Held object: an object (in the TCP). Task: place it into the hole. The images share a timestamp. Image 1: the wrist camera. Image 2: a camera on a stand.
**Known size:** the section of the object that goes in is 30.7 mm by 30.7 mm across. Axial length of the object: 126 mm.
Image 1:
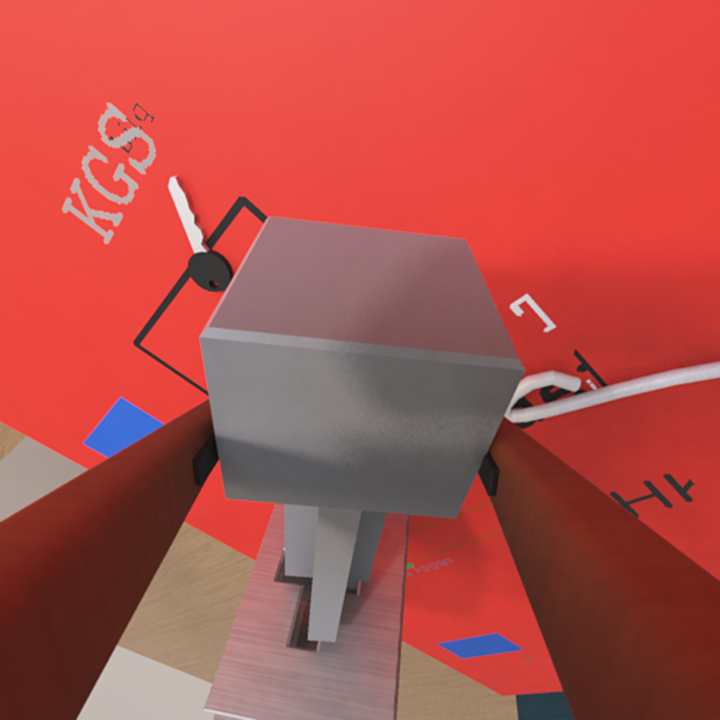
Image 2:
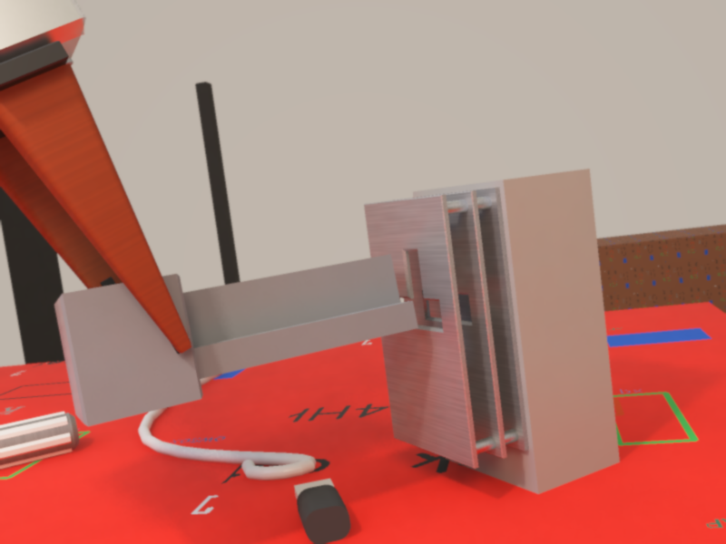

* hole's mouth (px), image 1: (313, 598)
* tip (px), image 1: (325, 591)
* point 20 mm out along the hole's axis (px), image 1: (310, 573)
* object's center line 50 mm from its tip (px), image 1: (335, 515)
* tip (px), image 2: (393, 292)
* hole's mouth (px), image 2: (414, 289)
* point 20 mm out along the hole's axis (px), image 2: (372, 297)
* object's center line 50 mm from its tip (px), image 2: (277, 316)
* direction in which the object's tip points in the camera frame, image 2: [0.90, -0.17, 0.41]
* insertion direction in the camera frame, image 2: [0.86, -0.16, 0.49]
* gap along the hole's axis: 7.3 mm
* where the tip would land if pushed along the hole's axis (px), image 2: (408, 289)
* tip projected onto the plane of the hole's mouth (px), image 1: (326, 600)
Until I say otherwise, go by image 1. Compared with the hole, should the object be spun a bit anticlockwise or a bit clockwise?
clockwise
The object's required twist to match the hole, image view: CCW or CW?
CW
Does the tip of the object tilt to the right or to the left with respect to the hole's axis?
left
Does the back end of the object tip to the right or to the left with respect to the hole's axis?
right
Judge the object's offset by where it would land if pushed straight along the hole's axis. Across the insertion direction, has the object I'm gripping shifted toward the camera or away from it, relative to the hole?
It has shifted toward the camera.
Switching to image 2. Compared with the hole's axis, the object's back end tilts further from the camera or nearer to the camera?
further
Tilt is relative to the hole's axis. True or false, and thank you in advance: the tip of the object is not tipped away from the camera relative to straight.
True
